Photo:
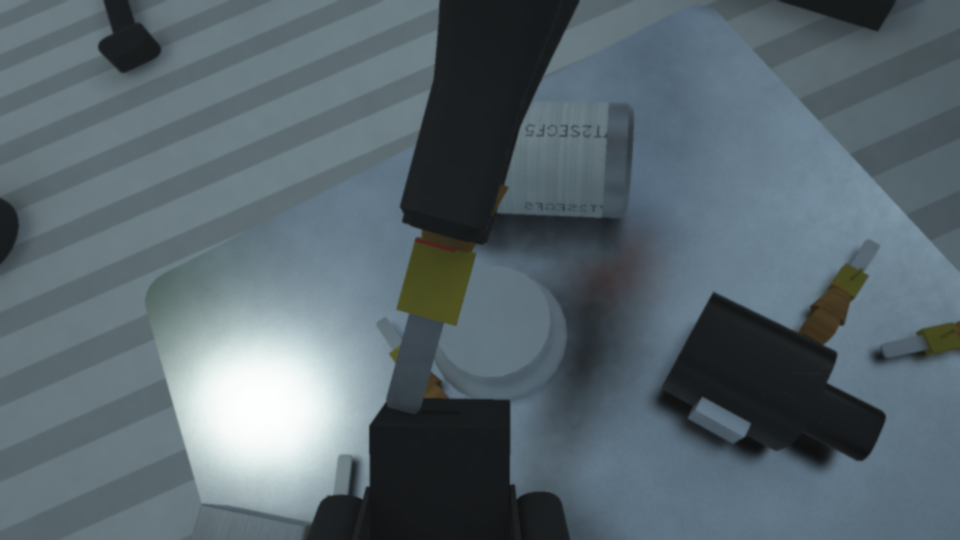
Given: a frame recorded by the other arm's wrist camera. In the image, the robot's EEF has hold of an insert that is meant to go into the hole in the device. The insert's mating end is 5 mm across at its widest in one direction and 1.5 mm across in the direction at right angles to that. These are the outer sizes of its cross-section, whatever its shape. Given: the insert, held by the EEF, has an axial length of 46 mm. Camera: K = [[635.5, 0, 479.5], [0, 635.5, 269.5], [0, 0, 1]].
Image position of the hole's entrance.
[440, 411]

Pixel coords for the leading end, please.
[401, 409]

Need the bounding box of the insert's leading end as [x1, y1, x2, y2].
[387, 404, 415, 414]

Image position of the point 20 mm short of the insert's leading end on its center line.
[438, 273]

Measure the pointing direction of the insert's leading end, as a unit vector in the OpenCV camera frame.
[-0.27, 0.96, 0.08]

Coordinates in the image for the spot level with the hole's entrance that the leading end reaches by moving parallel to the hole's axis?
[401, 416]

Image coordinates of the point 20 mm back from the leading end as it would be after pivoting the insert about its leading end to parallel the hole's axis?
[400, 268]

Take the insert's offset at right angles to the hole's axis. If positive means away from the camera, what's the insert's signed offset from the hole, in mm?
-1.9 mm

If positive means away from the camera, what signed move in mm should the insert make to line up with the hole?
+1.9 mm

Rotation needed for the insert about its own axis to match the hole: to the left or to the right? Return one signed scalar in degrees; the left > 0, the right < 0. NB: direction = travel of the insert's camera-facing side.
+3

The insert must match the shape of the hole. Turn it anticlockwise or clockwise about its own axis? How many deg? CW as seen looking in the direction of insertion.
Clockwise, 3 deg

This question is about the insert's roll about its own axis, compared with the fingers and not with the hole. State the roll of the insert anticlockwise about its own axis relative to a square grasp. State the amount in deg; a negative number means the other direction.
+3

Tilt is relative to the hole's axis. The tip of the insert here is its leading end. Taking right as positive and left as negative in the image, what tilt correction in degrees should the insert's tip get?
15°

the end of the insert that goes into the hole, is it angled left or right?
left

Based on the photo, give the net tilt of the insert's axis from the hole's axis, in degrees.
15 deg
